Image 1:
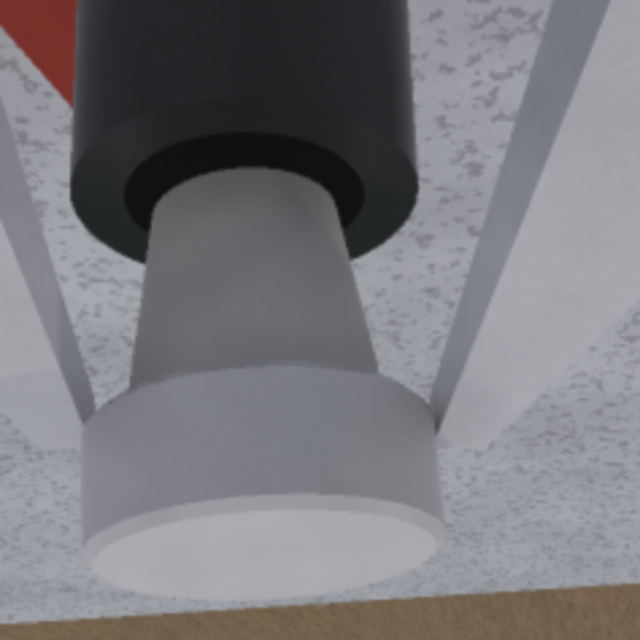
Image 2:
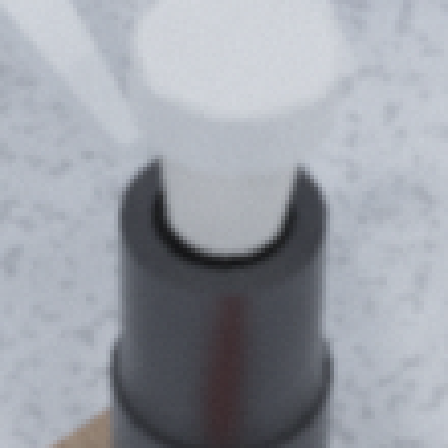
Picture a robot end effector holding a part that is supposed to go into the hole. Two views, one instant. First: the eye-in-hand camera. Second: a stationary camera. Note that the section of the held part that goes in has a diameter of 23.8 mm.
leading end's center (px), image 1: (244, 218)
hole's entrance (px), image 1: (244, 200)
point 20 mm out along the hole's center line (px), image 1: (246, 385)
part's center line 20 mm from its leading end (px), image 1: (255, 402)
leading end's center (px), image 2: (225, 211)
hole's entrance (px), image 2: (223, 214)
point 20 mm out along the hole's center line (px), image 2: (224, 123)
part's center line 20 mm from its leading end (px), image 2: (231, 118)
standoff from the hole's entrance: 1.5 mm
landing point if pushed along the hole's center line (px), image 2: (225, 218)
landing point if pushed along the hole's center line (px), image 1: (244, 205)
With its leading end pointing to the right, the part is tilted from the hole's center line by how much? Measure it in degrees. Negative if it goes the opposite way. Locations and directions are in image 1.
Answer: -3
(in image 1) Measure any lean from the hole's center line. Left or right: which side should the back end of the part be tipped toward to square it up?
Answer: Left
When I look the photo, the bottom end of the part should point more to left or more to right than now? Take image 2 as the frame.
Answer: right
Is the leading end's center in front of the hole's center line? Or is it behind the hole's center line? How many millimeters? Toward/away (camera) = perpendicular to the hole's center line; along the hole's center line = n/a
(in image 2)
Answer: 0.8 mm in front
